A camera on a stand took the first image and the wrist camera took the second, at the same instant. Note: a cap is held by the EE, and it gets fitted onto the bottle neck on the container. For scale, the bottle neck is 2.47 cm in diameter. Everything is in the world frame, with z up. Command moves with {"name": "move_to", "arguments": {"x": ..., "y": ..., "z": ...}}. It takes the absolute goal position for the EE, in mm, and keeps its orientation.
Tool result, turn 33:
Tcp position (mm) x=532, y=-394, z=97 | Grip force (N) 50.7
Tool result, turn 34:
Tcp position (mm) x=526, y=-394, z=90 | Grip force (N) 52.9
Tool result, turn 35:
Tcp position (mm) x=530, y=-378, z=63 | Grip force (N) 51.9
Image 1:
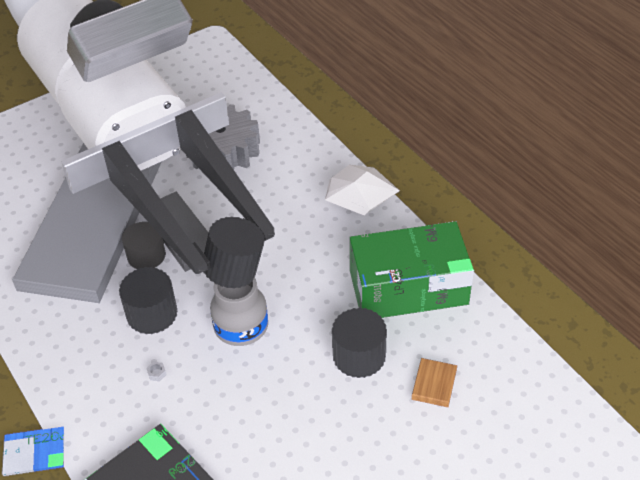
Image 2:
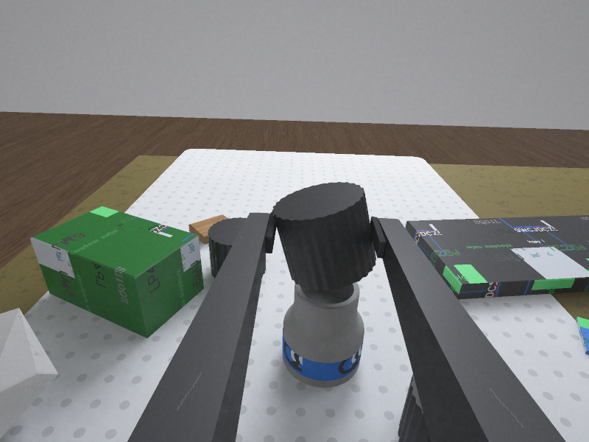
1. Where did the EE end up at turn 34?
x=526, y=-394, z=90

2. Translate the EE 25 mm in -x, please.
{"name": "move_to", "arguments": {"x": 505, "y": -378, "z": 63}}

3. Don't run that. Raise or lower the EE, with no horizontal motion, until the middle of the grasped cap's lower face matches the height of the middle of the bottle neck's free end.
{"name": "move_to", "arguments": {"x": 530, "y": -378, "z": 51}}
